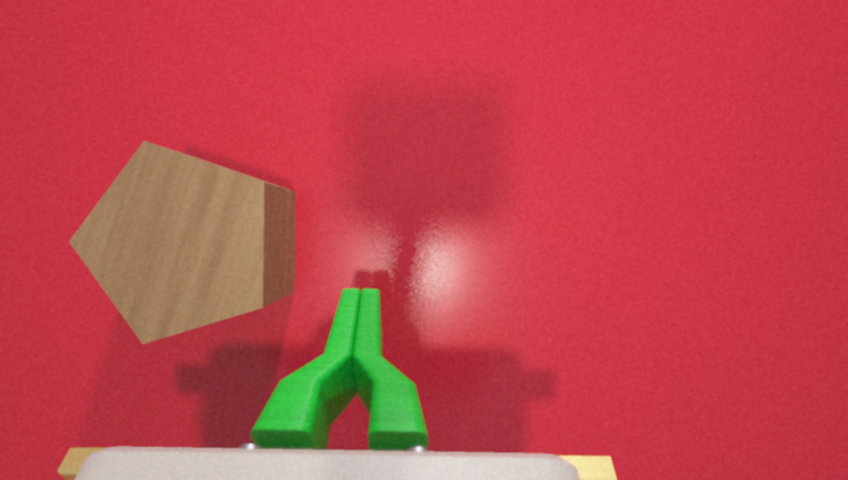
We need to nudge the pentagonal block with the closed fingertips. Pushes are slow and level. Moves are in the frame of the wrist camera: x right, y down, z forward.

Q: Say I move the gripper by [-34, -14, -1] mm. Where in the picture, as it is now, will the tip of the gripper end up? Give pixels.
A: [247, 267]

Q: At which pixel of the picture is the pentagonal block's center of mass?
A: [204, 241]

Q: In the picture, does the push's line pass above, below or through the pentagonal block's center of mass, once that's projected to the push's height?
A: Through it

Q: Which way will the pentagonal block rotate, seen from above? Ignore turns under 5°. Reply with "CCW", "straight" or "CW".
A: straight

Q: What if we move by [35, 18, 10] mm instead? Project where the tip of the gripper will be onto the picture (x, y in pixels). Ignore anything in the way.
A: [476, 362]

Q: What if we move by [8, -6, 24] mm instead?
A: [395, 284]

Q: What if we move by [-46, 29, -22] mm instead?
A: [170, 438]

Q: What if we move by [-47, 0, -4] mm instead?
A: [198, 314]

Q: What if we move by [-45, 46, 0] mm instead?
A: [213, 467]

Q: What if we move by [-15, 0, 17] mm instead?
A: [325, 304]
